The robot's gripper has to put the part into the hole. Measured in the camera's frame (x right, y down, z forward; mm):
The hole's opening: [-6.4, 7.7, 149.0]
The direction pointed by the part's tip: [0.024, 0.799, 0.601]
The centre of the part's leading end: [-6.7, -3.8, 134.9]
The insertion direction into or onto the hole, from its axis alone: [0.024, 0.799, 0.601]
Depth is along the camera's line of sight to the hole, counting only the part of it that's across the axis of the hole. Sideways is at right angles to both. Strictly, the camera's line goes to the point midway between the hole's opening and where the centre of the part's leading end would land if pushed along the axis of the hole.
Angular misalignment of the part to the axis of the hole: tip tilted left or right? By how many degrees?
0 deg

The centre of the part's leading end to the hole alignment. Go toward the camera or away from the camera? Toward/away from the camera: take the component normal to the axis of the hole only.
away

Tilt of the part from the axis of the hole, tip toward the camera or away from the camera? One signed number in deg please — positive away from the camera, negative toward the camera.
0

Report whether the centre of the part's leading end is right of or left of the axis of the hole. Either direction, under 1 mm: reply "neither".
neither
